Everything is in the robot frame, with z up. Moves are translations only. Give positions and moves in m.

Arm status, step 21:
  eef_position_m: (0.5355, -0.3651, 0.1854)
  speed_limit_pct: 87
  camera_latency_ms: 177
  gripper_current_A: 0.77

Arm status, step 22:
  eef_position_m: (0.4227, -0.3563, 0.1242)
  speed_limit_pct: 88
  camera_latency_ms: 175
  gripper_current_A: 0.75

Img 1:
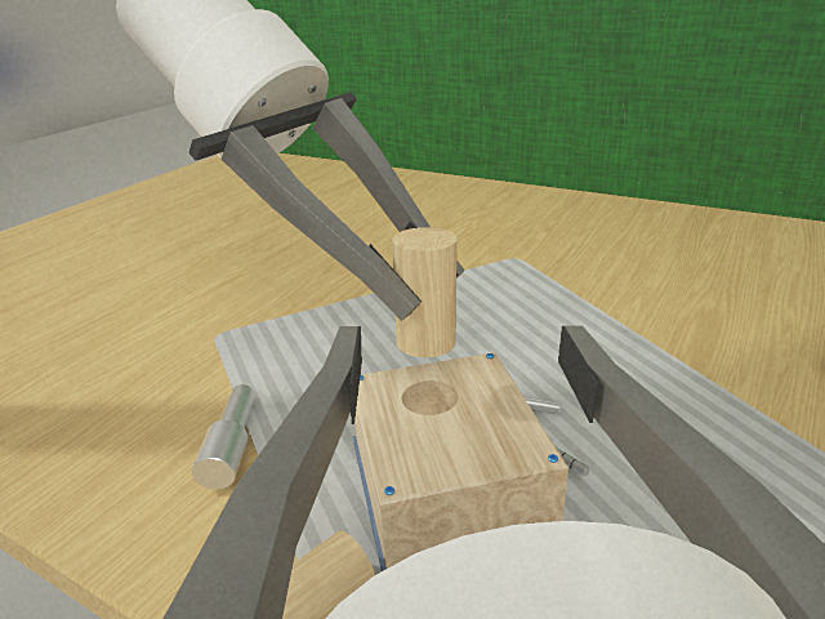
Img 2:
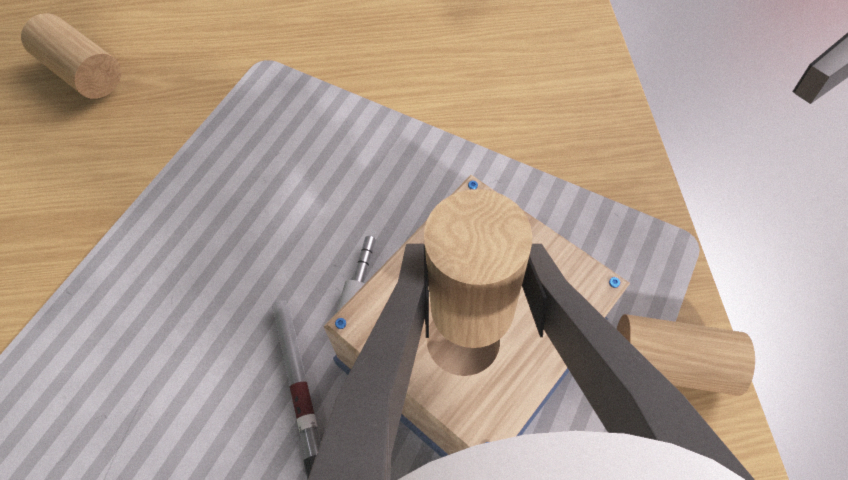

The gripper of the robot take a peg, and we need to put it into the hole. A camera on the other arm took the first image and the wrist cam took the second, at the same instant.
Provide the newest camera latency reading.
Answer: 175 ms
